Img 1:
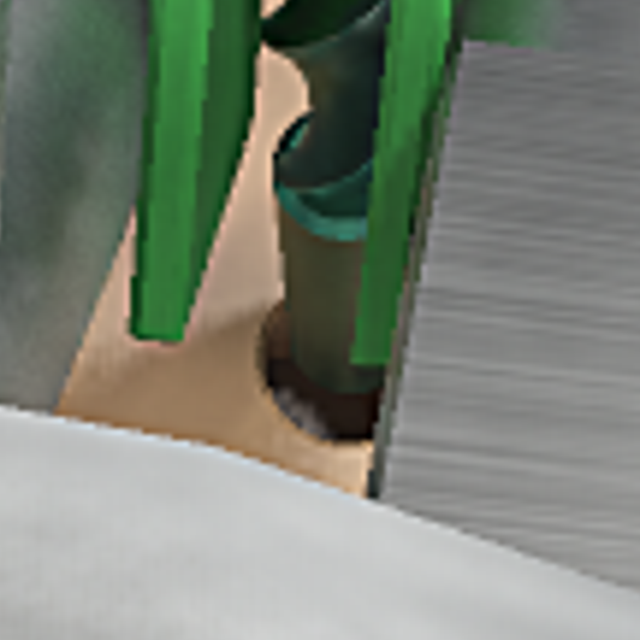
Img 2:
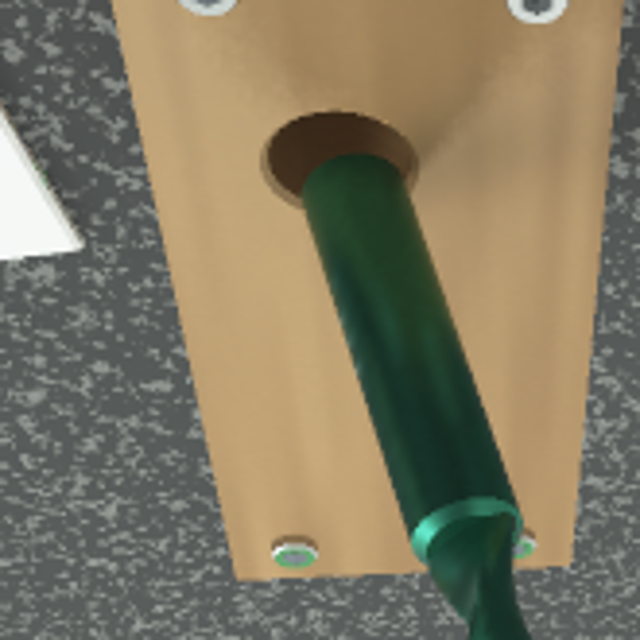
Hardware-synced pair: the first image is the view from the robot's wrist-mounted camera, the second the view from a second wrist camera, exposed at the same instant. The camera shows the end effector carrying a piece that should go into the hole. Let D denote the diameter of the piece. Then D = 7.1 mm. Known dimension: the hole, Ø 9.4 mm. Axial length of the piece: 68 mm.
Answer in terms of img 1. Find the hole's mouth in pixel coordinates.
(346, 361)
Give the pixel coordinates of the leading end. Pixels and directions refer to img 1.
(352, 337)
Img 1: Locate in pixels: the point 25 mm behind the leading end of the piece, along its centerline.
(348, 201)
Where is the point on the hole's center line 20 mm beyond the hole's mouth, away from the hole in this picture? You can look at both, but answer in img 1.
(423, 264)
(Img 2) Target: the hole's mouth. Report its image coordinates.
(340, 167)
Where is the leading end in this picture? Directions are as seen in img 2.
(351, 187)
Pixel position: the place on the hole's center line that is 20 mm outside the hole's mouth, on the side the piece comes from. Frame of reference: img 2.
(363, 421)
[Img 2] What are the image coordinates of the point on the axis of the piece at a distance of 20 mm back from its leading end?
(427, 413)
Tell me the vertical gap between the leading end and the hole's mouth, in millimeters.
0.7
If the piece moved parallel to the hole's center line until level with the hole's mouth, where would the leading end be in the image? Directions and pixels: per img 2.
(350, 178)
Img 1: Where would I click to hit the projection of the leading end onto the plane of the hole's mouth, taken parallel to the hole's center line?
(349, 340)
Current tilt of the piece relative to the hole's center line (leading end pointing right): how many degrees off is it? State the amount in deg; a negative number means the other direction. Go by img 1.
12
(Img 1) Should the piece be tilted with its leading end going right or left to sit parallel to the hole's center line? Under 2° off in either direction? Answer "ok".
Left
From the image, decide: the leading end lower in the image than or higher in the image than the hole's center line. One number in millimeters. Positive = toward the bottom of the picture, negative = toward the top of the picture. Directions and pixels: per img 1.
-1.3
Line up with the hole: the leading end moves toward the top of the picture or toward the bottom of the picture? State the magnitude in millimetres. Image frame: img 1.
1.3 mm down
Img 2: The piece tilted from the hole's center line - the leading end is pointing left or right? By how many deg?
10° left
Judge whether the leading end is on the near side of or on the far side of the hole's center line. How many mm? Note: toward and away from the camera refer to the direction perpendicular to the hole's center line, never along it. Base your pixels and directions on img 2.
1.1 mm to the far side
